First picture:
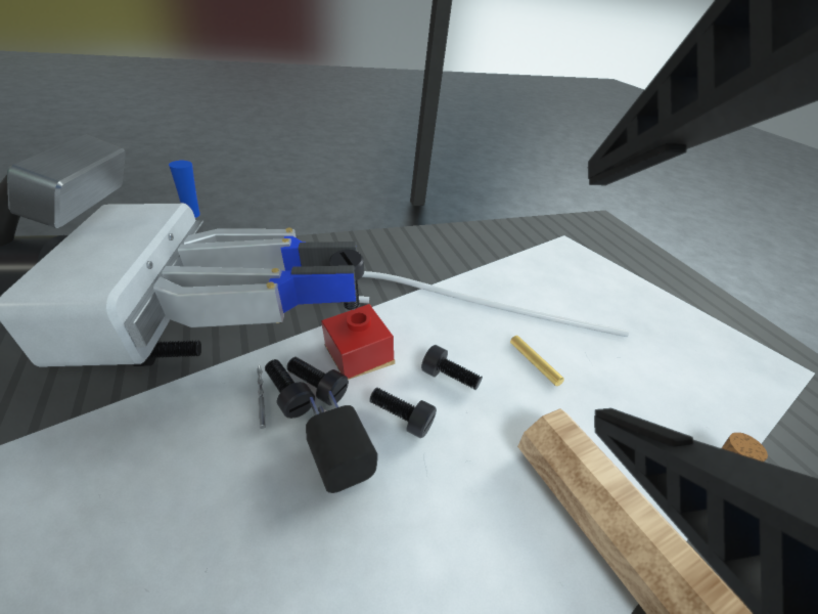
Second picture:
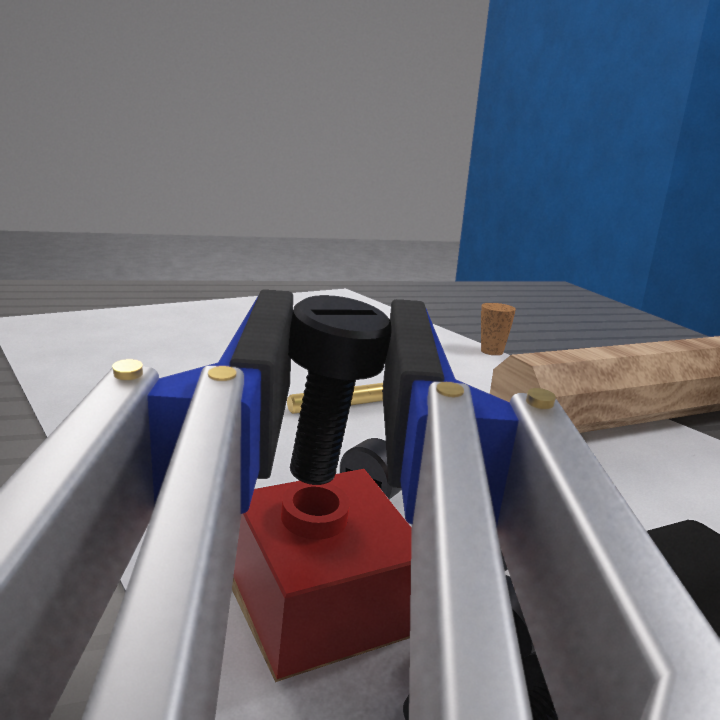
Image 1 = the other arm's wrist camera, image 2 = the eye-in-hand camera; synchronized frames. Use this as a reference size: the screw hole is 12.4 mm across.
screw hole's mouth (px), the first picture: [358, 318]
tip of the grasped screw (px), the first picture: [351, 304]
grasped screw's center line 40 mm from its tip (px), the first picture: [346, 262]
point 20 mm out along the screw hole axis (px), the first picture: [356, 297]
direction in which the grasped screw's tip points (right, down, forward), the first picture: [-0.01, 0.70, 0.72]
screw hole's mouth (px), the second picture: [316, 500]
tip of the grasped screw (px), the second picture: [312, 471]
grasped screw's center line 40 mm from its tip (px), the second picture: [341, 326]
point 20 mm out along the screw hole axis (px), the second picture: [323, 436]
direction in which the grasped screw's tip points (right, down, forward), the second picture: [-0.20, 0.89, 0.41]
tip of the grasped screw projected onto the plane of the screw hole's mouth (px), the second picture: [308, 510]
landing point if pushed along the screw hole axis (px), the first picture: [352, 316]
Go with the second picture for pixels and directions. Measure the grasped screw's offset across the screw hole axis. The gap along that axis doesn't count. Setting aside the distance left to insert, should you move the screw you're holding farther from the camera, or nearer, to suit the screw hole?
Farther
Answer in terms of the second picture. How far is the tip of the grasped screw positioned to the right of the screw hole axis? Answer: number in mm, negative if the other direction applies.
-2
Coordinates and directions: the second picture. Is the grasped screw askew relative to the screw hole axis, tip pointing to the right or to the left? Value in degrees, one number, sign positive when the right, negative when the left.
-4
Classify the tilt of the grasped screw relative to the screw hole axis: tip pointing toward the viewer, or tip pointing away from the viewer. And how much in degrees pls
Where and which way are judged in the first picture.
away, 4 degrees
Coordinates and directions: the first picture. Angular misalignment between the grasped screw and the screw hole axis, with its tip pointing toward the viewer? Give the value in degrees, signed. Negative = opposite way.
-4
